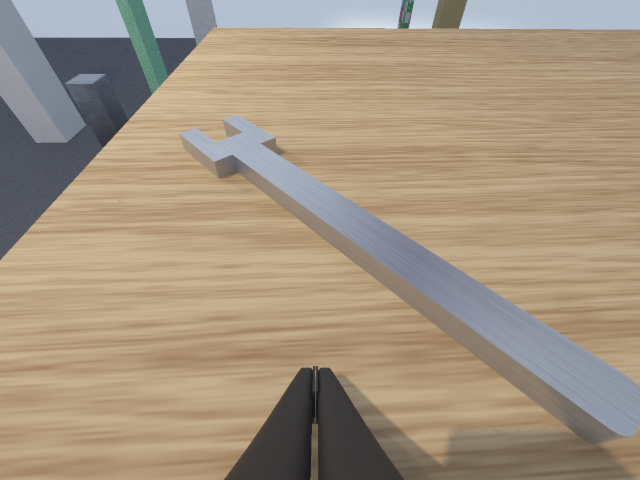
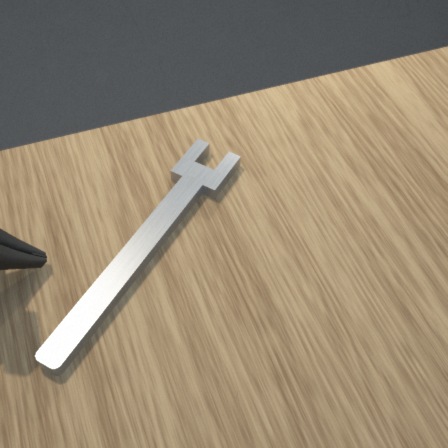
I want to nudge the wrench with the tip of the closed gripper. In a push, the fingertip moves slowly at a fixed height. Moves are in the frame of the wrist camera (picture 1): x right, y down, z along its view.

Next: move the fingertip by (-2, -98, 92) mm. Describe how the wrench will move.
It slides along with almost no turn.

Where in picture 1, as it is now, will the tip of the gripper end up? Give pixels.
(313, 173)

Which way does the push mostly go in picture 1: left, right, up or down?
up

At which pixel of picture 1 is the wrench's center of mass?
(316, 205)

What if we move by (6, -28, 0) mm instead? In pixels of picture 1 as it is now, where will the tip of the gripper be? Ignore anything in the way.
(332, 305)

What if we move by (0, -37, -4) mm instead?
(315, 281)
